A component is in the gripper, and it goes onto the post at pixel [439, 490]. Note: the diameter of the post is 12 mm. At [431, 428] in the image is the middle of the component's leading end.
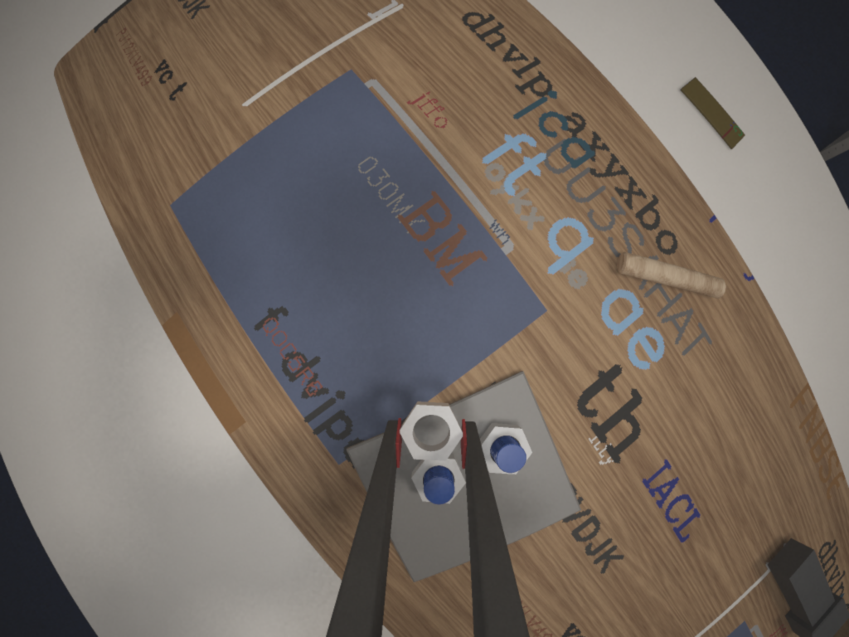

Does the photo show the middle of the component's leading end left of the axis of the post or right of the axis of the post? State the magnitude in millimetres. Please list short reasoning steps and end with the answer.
Leading end at [431, 428], post at [439, 490]
Gap along the axis ≈ 1.2 mm
Pushed straight on, it lands at [431, 427]
Its miss has a component of 8.0 px left
Scale that way ≈ 2.69 px/mm
Offset = 8.0 / 2.69 = 3.0 mm
So: 3.0 mm left

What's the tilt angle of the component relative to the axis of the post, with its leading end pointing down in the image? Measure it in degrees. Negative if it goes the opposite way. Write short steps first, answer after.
Leading end at [431, 428]
10 mm back along its center line: [431, 433]
If it were straight, that would be at [431, 433]
The difference has a component of 0.0 px up in the image
At about 2.83 px/mm, that's 0.0 / 2.83 = 0.0 mm
Its rear end leans asin(0.0 / 10) = 0° that way
So: 0

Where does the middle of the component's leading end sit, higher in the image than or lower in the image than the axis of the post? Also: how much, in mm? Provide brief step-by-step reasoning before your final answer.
Leading end at [431, 428], post at [439, 490]
Gap along the axis ≈ 1.2 mm
Pushed straight on, it lands at [431, 427]
Its miss has a component of 63.3 px up in the image
Scale that way ≈ 2.57 px/mm
Offset = 63.3 / 2.57 = 24.6 mm
So: 24.6 mm higher

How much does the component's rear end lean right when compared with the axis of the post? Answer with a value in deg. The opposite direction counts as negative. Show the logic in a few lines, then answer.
Leading end at [431, 428]
10 mm back along its center line: [431, 433]
If it were straight, that would be at [431, 433]
The difference has a component of 0.0 px right
At about 2.91 px/mm, that's 0.0 / 2.91 = 0.0 mm
Its rear end leans asin(0.0 / 10) = 0° that way
So: 0
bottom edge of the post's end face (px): [439, 504]
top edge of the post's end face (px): [439, 476]
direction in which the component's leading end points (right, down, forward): [0.01, 0.06, 1.00]
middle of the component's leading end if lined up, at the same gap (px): [439, 491]
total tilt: 0 deg
